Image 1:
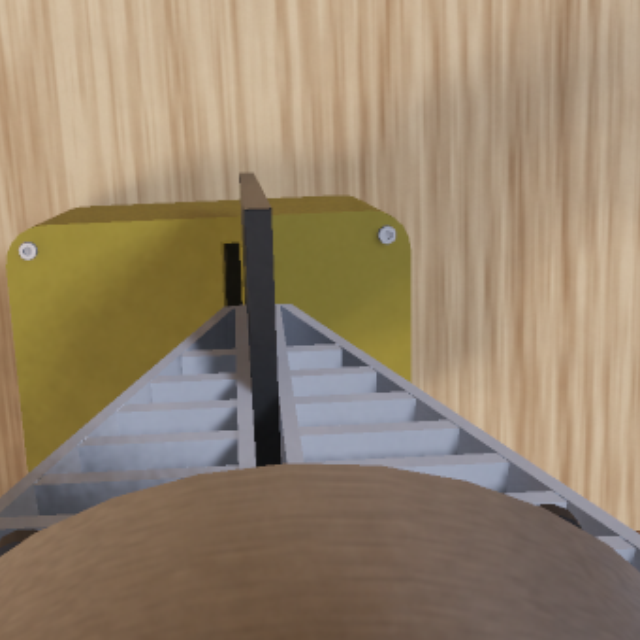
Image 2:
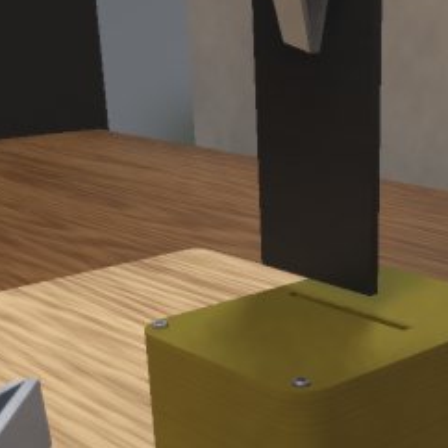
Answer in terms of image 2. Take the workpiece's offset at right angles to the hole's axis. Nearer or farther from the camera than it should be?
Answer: farther
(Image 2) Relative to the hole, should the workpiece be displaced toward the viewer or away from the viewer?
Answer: Toward the viewer
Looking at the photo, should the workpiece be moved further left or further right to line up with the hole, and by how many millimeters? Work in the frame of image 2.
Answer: Further right, 8.2 mm
